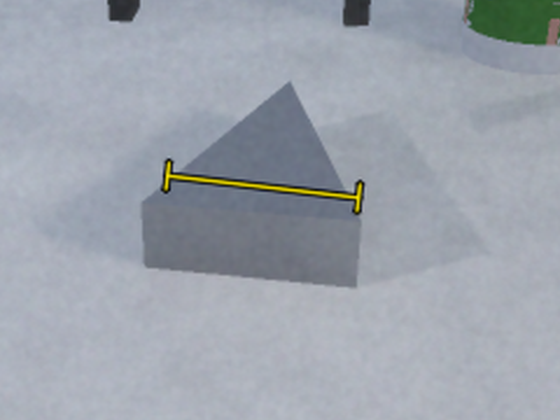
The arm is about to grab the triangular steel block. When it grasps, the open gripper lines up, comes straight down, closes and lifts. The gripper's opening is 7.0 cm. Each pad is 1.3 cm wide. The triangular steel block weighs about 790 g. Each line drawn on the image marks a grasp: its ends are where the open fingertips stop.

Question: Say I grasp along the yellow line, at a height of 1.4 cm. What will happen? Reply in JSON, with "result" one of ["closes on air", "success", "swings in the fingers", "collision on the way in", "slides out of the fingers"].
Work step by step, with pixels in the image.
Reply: Open fingertips: (167, 175) and (358, 197)
Way in: clear.
The fingers overlap it by 1.1 cm from their tips.
Width at the pads: 5.1 cm
Once gripped, the pads press on it about 15° from head-on.
Weight: about 790 g
Center of mass: (264, 191), 0.1 cm horizontally from the middle of where it's gripped
The pads can hold that.
Answer: {"result": "success"}
